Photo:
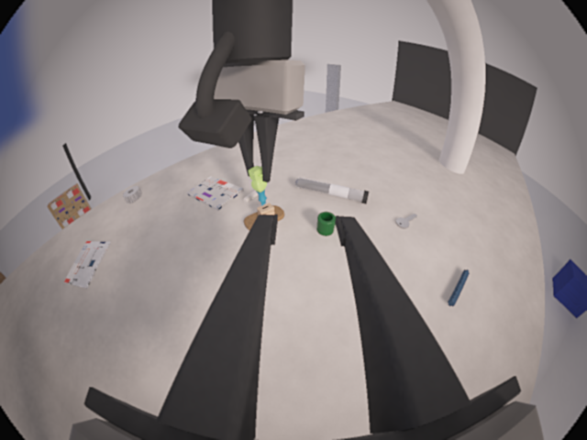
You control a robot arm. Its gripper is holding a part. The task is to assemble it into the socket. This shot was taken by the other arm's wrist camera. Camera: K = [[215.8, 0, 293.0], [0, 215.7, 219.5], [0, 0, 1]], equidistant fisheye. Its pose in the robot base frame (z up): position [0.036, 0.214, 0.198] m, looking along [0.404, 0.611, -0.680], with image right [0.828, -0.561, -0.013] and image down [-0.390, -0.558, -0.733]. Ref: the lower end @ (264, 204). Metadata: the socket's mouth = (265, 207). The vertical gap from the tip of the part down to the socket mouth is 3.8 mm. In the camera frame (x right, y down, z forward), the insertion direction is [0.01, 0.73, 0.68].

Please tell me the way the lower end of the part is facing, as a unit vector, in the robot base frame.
[0.07, -0.08, -0.99]

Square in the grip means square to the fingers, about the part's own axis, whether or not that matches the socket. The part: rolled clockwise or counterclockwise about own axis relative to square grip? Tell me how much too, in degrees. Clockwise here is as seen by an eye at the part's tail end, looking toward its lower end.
Hard to tell from this view: somewhere between 56.0° clockwise and 3.0° counterclockwise. A closer look or another angle would help.

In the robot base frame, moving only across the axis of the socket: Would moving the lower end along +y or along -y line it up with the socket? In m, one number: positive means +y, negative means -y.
-0.002

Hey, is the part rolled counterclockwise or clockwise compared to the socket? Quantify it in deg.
Unclear from this view: somewhere between 13.0° clockwise and 46.0° counterclockwise. I'd look again from closer, or from another side.

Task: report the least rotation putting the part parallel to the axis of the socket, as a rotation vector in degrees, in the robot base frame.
[5, 4, 0]

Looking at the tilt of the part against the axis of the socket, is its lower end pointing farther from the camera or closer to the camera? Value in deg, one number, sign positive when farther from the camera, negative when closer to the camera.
-2.9

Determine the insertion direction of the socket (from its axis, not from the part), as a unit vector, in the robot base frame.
[0.00, 0.00, -1.00]

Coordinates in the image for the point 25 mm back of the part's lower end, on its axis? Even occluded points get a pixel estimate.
(260, 188)

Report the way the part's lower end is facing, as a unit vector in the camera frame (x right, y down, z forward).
[0.11, 0.75, 0.65]

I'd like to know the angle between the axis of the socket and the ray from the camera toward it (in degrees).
51.0

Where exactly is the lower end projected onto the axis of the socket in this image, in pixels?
(265, 205)

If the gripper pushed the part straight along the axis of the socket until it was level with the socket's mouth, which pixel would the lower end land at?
(264, 206)
